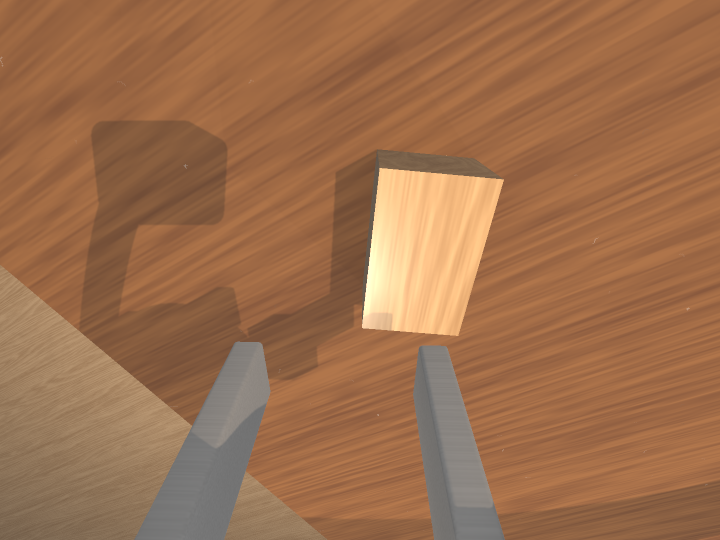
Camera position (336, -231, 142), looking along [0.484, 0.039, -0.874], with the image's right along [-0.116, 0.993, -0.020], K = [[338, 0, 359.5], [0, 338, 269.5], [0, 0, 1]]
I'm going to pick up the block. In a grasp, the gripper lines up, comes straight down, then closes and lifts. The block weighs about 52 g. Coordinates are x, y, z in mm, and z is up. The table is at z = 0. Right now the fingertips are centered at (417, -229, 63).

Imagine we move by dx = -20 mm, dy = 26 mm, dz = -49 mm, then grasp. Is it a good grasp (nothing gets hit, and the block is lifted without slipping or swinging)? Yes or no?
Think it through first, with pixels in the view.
Open fingertips: (358, 255) and (472, 257)
Their height above the table: 15 mm
Way in: clear.
The fingers overlap it by 20 mm from their tips.
Width at the pads: 40 mm
Once gripped, the pads press on it head-on.
Weight: about 52 g
Center of mass: (417, 243), 7 mm horizontally from the middle of where it's gripped
The pads can hold that.
Answer: Yes

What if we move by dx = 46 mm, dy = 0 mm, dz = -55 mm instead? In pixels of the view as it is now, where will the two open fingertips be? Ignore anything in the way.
(295, 355) and (385, 357)

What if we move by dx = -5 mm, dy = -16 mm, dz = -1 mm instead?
(215, 350) and (366, 353)

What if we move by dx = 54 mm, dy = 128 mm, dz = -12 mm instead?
(564, 465) and (673, 468)
